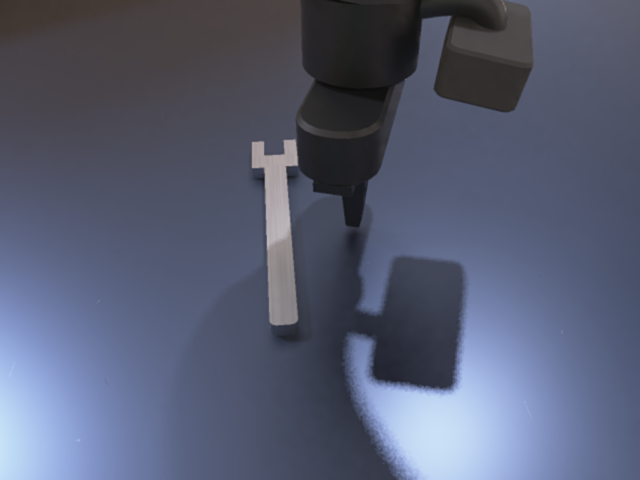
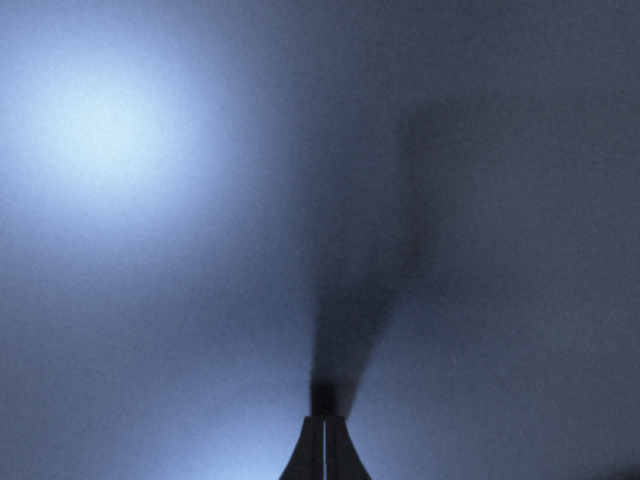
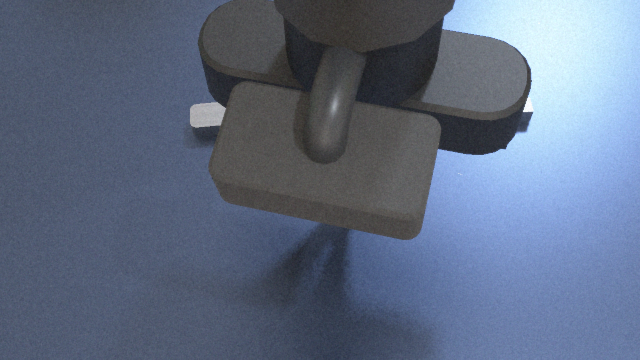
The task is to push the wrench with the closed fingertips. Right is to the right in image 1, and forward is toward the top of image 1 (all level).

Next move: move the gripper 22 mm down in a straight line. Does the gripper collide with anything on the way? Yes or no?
Yes
